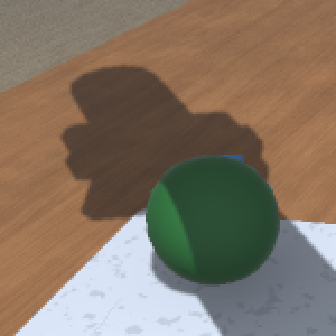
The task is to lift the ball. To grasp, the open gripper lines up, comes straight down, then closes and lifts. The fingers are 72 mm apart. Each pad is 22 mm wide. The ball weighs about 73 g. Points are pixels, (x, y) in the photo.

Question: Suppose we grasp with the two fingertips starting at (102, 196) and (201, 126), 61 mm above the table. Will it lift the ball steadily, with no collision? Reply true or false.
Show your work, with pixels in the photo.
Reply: Way in: clear.
Between the pads: nothing. They close 2 mm short of it.
Answer: false
